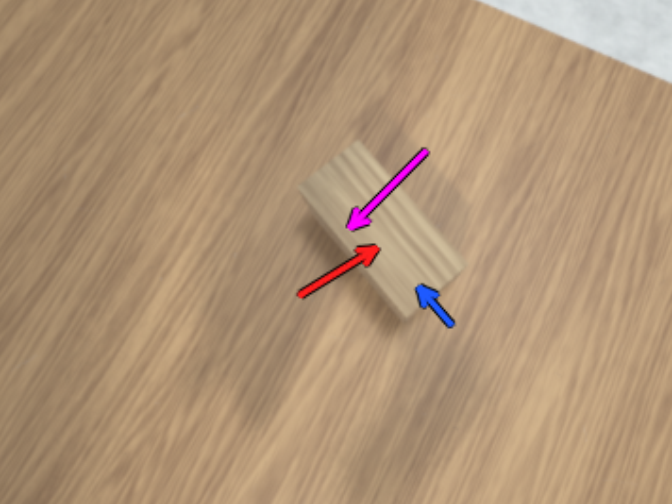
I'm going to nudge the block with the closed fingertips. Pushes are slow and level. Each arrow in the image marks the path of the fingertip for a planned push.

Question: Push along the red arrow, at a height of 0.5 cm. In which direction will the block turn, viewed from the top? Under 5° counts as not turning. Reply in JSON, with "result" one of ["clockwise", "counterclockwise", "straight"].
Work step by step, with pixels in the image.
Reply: The push goes from (301, 294) to (375, 249).
In the image, it goes mostly right.
The center of mass is at (382, 236). Projected to the push's height, it's at (382, 243).
The push's line passes through the center of mass.
Pushing right, through the center of mass, slides it with almost no turn.
Answer: {"result": "straight"}
